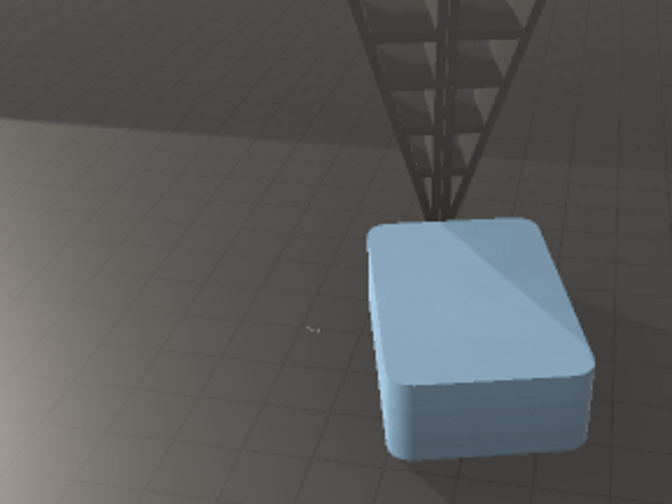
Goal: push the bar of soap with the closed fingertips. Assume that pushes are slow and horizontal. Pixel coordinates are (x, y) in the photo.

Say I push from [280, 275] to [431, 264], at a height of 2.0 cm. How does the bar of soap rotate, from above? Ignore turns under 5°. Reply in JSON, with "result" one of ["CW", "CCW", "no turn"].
{"result": "CW"}
